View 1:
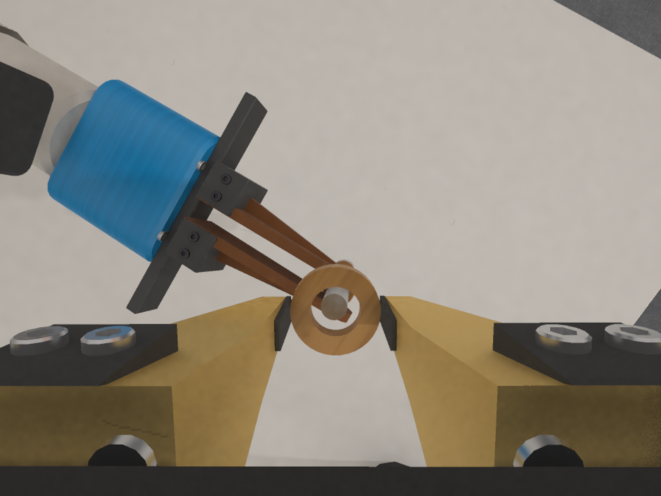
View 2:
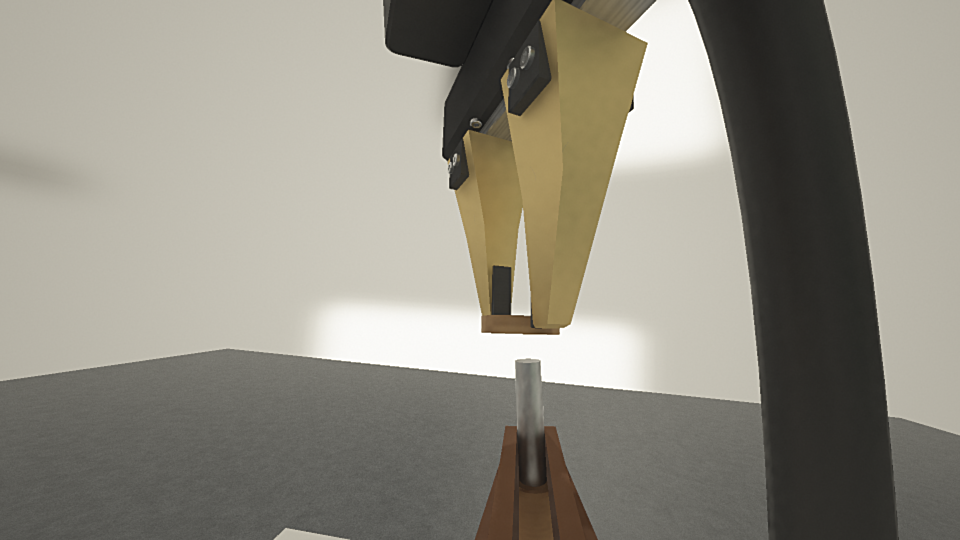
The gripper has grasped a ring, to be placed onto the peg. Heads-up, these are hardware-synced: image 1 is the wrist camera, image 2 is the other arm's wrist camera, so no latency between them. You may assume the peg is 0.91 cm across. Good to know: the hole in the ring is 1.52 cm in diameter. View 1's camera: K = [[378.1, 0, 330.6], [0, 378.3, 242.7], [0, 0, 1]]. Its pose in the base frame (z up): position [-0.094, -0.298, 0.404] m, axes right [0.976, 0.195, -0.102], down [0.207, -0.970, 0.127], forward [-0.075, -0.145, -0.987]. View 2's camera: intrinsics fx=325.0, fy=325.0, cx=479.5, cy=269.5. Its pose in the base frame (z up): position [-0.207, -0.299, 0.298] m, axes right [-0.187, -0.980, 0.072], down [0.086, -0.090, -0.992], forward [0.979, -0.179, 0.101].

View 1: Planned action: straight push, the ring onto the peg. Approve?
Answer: Not yet. Swing the ring's rear end 3 degrees to the left and 5 degrees toward the top of the picture, pivoting on its leading end. Then guide it straight on.
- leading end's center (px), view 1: (335, 306)
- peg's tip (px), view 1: (334, 307)
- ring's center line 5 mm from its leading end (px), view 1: (335, 311)
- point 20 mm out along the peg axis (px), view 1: (330, 321)
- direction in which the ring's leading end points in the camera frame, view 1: [0.01, -0.11, 0.99]
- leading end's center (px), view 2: (519, 334)
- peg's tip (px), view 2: (527, 360)
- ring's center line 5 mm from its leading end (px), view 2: (519, 319)
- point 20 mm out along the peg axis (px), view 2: (524, 301)
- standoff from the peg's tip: 9.0 mm
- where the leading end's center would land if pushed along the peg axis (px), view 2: (521, 360)
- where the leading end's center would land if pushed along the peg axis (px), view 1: (336, 301)
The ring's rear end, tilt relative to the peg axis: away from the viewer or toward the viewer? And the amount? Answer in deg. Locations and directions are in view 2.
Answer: away, 5 degrees
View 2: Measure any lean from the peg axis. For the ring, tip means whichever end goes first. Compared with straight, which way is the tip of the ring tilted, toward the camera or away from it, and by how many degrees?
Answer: Toward the camera, 5°
